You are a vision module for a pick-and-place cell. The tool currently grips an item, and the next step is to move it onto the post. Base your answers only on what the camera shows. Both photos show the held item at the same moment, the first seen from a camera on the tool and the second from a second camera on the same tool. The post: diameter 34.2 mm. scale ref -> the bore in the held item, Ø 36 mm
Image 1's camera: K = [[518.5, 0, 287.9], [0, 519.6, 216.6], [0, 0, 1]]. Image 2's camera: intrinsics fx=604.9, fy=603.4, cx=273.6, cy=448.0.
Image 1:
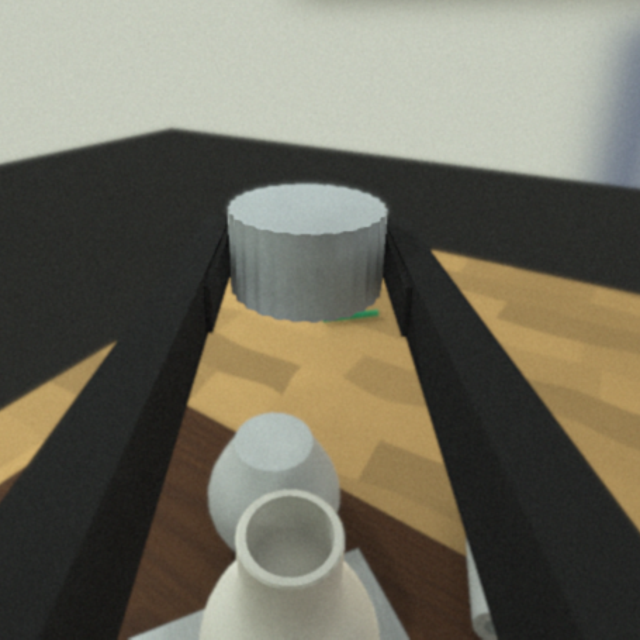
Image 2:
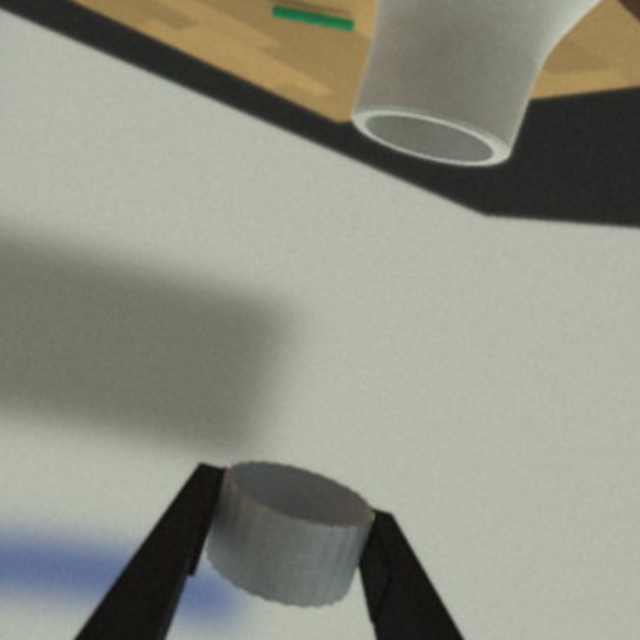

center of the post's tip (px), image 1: (290, 533)
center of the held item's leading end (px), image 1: (305, 283)
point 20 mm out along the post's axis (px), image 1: (290, 484)
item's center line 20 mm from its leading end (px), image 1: (306, 212)
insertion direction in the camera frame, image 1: [0.00, 0.94, 0.34]
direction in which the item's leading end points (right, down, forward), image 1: [0.00, 0.94, 0.34]
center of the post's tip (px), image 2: (427, 140)
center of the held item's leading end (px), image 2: (300, 491)
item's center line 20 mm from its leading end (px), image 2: (279, 558)
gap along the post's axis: 85.2 mm
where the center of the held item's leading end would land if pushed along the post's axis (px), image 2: (406, 139)
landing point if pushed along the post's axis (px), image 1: (302, 521)
